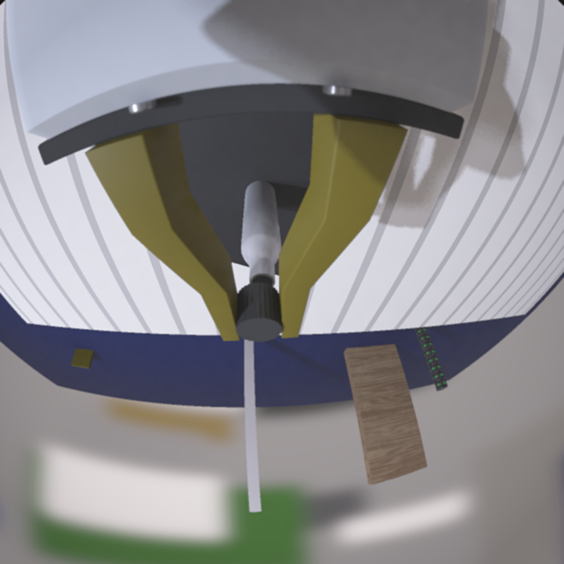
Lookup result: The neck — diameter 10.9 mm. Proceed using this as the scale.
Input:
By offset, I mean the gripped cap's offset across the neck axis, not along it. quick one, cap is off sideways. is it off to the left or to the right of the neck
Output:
to the left

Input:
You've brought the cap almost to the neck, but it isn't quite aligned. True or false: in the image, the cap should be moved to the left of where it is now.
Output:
False

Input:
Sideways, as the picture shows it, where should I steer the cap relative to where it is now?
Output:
Further right
